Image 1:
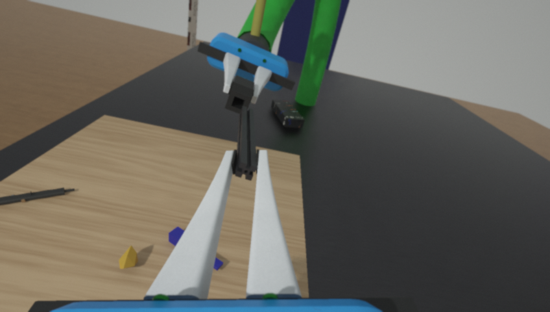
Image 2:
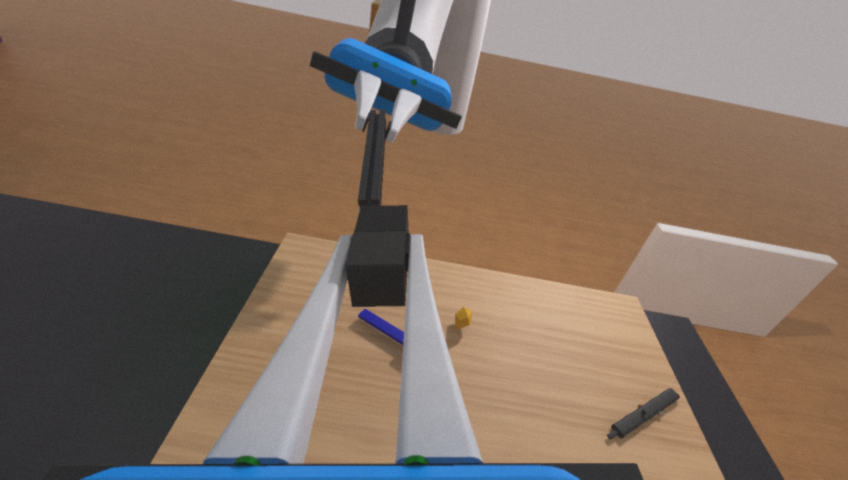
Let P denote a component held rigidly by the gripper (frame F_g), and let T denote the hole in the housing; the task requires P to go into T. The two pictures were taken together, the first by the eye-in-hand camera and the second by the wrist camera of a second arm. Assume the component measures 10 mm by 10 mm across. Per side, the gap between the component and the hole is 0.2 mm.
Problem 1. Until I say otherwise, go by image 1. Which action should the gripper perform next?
Swing the component's tail end 3° left and 6° away from the camera, pivoting on its tip. Move the component 0.93 cm left and 0.06 cm toward the camera. Then slide it straight in.
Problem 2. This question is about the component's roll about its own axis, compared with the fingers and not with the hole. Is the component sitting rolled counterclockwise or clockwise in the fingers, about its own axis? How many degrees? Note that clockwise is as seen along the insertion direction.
25° clockwise
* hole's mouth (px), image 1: [238, 103]
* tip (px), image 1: [246, 112]
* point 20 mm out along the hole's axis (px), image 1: [235, 111]
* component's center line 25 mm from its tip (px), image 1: [246, 122]
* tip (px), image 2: [369, 208]
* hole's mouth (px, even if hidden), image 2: [385, 224]
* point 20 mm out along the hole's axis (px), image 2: [389, 203]
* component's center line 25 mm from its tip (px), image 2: [372, 180]
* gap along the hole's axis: 1.44 cm
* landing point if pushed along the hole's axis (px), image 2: [365, 224]
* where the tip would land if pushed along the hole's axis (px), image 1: [247, 106]
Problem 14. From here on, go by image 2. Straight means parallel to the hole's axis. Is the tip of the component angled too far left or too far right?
Too far right
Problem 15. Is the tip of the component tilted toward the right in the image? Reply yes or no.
yes
